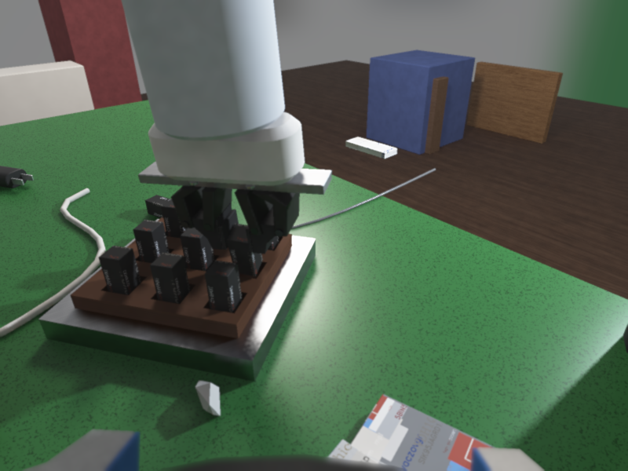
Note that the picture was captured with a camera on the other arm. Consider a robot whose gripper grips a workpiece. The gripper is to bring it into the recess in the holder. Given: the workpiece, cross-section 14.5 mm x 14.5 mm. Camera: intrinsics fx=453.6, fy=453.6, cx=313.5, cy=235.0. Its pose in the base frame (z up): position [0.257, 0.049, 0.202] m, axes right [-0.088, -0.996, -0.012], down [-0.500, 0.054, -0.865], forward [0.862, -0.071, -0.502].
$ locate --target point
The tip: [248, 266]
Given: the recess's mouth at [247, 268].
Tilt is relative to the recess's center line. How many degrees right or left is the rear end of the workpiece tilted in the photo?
4° left.

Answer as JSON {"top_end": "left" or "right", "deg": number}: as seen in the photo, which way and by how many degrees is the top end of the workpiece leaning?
{"top_end": "left", "deg": 4}

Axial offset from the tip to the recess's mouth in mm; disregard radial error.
3.8 mm

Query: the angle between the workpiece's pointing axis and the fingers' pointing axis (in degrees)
15°

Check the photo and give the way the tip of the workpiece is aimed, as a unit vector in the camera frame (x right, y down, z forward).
[0.03, 0.67, 0.74]

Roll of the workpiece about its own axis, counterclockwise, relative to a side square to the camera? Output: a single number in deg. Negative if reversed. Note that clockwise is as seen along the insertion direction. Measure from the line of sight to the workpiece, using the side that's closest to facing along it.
-30

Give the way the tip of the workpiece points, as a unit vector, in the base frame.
[0.30, -0.05, -0.95]

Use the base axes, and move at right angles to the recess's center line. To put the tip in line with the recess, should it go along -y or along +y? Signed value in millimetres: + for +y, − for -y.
1.2

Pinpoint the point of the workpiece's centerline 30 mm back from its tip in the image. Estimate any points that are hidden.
[242, 236]

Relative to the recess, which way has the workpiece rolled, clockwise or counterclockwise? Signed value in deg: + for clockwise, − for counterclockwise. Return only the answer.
0

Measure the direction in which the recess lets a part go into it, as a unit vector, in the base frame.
[0.00, 0.00, -1.00]

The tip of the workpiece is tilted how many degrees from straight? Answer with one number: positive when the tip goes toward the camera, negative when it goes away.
-17°

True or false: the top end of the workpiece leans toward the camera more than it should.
True

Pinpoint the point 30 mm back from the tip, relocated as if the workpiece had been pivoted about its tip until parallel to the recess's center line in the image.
[245, 227]

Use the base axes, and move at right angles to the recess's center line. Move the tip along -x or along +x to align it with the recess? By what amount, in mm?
+x, 3.3 mm

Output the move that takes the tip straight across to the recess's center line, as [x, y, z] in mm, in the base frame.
[3.3, 1.2, 0.0]

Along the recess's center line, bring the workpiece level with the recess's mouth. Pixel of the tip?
[249, 271]

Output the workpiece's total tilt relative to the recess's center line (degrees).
18°
